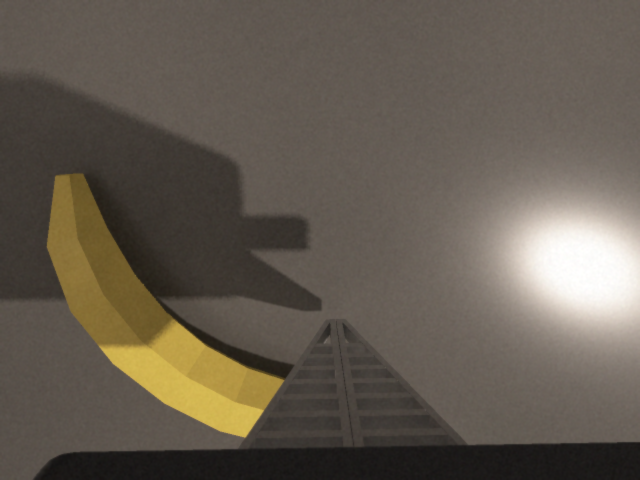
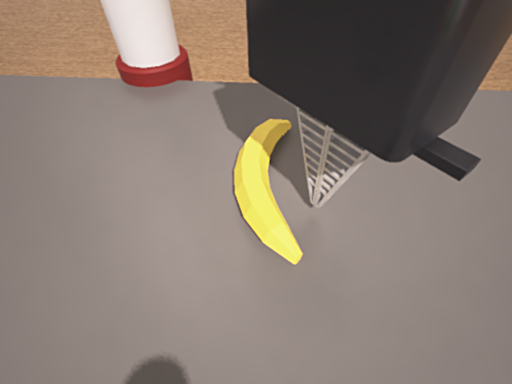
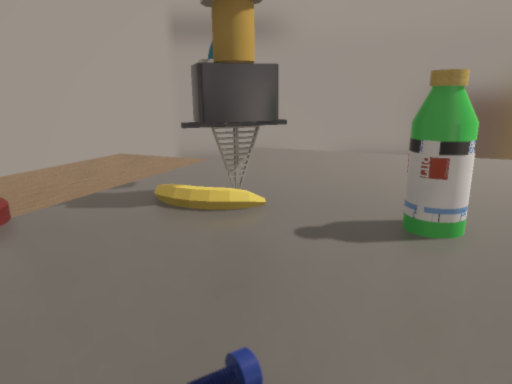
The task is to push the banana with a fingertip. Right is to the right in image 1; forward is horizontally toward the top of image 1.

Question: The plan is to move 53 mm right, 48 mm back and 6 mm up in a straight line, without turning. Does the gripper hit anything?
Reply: No
